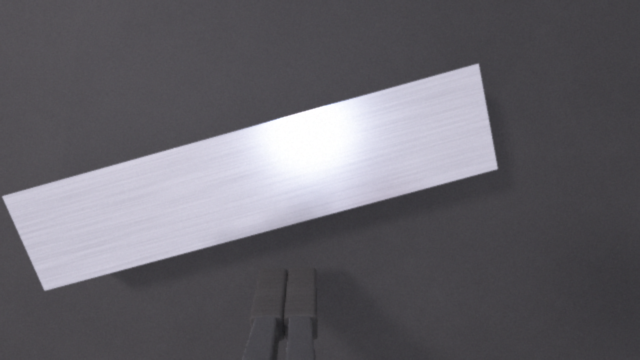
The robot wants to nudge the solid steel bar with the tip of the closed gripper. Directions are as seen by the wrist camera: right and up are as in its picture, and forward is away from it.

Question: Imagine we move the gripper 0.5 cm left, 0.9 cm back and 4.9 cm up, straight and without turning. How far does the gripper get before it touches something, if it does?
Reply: About 1.6 cm

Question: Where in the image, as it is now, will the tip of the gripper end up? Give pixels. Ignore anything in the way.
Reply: (271, 135)
